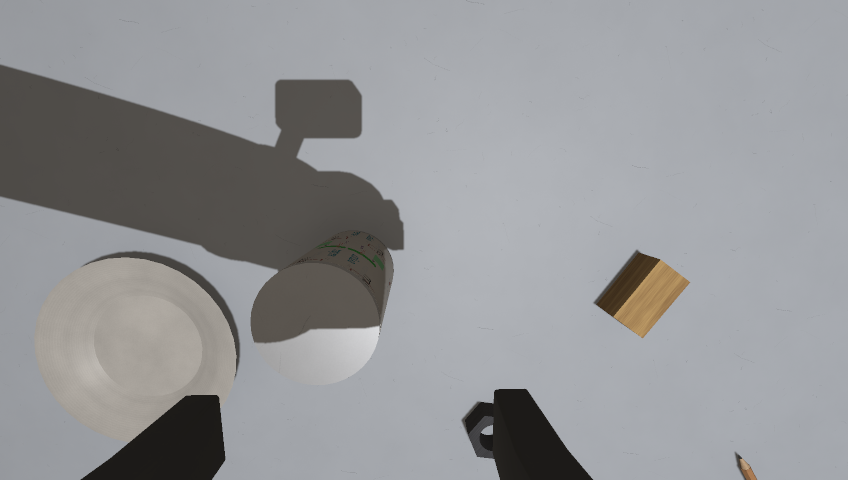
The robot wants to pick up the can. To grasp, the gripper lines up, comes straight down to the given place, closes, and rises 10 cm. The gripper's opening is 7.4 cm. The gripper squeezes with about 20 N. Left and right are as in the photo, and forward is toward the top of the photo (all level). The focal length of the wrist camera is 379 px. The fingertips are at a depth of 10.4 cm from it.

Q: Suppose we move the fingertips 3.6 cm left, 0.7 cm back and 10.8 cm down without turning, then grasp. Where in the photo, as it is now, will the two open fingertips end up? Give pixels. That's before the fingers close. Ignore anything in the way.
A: (256, 315) and (390, 313)

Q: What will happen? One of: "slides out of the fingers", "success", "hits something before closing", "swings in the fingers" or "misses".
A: success

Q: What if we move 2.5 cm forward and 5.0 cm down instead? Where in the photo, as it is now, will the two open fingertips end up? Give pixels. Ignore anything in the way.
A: (281, 287) and (469, 284)

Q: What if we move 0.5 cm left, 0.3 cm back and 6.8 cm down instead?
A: (288, 336) and (452, 333)

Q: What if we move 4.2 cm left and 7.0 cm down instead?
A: (206, 329) and (370, 326)

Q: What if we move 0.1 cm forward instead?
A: (222, 425) and (493, 420)

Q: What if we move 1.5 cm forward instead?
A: (217, 378) and (494, 373)

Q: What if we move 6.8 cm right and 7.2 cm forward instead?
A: (477, 159) and (773, 156)

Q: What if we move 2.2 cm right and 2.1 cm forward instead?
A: (298, 357) and (575, 352)

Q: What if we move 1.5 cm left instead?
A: (166, 429) and (438, 423)
